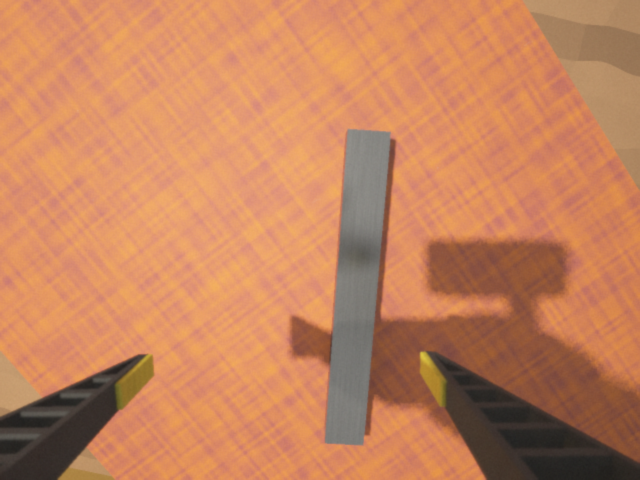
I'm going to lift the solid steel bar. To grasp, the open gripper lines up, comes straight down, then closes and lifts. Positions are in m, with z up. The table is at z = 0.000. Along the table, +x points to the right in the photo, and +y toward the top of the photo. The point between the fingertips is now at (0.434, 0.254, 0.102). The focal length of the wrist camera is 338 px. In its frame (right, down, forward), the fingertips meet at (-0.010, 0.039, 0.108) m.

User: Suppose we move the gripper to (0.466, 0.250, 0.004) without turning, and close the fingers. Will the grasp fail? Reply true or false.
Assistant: false

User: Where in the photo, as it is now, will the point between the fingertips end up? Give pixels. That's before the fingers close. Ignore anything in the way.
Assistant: (353, 292)
